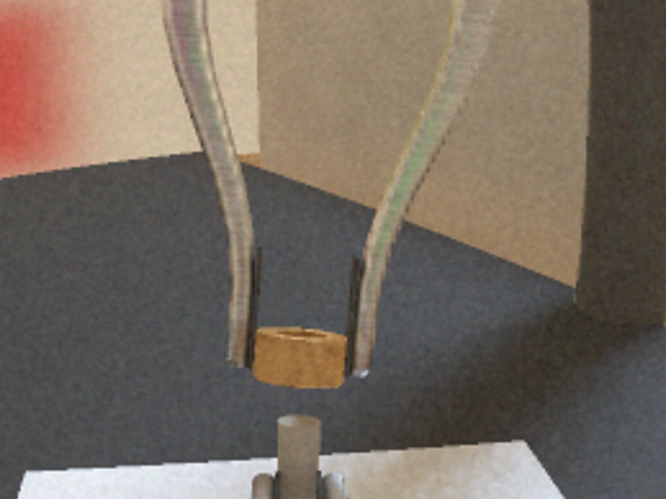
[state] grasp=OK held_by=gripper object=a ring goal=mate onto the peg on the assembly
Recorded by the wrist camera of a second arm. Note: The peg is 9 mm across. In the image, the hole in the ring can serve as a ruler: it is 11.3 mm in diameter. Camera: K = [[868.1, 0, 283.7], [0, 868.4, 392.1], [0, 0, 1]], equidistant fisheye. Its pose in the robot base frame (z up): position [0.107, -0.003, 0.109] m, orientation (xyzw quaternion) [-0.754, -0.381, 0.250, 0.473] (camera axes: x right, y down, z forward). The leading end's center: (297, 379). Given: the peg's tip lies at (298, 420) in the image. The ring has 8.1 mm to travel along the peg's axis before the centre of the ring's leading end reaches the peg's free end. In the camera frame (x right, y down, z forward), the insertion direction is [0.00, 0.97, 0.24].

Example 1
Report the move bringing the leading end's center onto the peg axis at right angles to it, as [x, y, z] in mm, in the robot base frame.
[3.0, -1.9, 0.7]
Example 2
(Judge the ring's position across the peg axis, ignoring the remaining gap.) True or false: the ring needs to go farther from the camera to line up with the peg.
False
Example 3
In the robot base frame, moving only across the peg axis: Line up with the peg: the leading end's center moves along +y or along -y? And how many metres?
-y, 0.002 m
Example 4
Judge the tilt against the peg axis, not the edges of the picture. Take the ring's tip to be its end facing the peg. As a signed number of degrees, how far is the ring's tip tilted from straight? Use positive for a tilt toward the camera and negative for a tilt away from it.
+3°
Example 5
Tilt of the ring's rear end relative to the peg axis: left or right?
Right
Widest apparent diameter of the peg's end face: 42 px
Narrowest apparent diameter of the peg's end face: 11 px
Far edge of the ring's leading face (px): (297, 372)
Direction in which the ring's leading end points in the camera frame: [-0.08, 0.98, 0.19]
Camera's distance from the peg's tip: 18.5 cm
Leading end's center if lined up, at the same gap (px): (298, 383)
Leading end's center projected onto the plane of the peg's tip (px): (297, 416)
